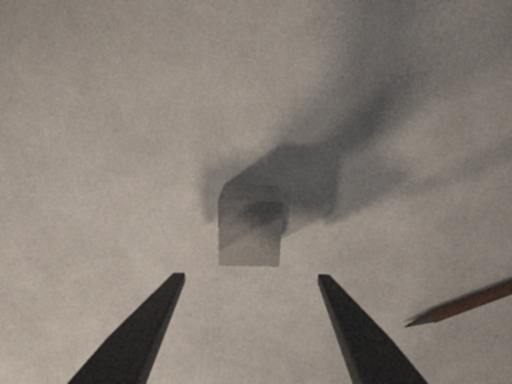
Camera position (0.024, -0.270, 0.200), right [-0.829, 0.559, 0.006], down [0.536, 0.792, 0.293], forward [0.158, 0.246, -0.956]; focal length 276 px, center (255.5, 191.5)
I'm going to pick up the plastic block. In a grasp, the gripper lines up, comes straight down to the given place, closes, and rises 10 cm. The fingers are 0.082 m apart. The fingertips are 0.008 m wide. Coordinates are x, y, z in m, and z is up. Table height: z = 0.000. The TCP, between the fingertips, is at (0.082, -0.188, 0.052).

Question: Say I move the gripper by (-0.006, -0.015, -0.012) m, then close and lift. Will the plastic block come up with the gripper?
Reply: No

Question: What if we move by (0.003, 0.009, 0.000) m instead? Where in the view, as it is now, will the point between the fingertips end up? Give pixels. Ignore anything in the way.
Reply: (256, 290)

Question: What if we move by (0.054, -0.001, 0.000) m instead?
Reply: (182, 316)
